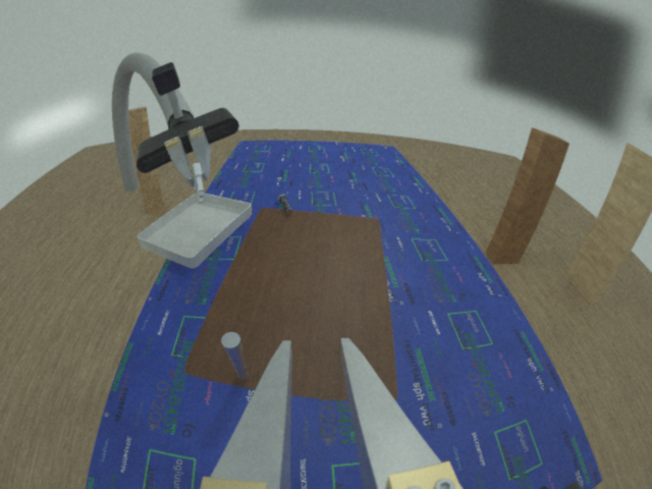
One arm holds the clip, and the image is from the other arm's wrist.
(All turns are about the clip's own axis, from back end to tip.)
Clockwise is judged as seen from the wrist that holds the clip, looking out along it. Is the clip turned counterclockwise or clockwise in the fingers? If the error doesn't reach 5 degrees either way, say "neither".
Counterclockwise
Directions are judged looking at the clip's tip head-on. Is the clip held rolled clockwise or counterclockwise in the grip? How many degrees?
18.0 degrees clockwise
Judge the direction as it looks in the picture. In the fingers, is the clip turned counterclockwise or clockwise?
Clockwise
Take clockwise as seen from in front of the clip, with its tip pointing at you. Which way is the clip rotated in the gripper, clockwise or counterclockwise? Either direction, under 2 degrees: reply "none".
Clockwise
